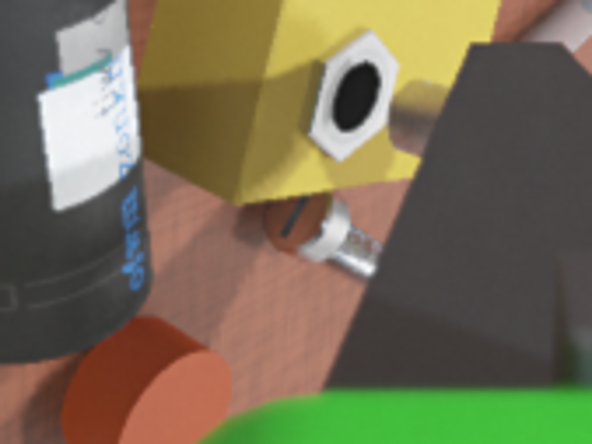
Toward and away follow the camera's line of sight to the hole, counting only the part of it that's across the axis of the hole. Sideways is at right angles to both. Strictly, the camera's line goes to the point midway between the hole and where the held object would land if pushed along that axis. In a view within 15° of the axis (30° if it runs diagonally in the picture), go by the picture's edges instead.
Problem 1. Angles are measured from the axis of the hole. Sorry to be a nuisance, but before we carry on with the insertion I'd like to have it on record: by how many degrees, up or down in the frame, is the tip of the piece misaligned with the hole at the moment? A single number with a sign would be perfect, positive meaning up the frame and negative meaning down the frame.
-5°
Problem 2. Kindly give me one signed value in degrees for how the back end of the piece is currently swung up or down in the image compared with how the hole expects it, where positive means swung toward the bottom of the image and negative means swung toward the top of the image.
-5°
